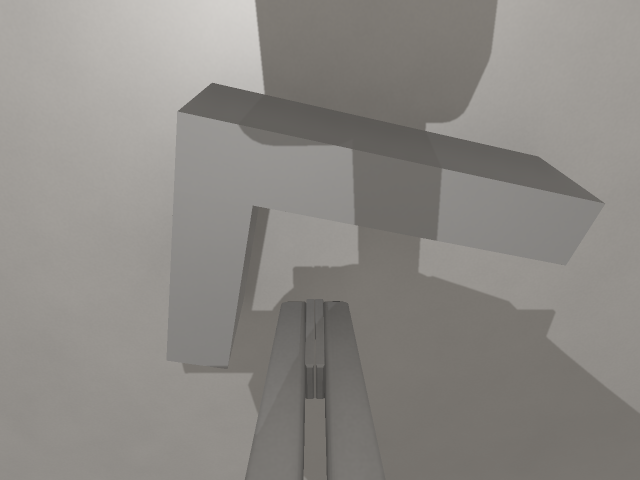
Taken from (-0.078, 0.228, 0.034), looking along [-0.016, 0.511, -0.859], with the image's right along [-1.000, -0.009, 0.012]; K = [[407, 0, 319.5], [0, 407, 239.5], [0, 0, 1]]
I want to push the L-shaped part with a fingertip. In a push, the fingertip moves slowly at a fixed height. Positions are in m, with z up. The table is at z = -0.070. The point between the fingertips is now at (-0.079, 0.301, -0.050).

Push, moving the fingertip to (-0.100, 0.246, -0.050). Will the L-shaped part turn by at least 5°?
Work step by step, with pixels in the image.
The push goes from (314, 314) to (421, 103).
In the image, it goes mostly up.
The center of mass is at (318, 204). Projected to the push's height, it's at (318, 215).
The push's line passes right of the center of mass.
Pushing up, right of the center of mass, turns it counterclockwise.
Answer: Yes
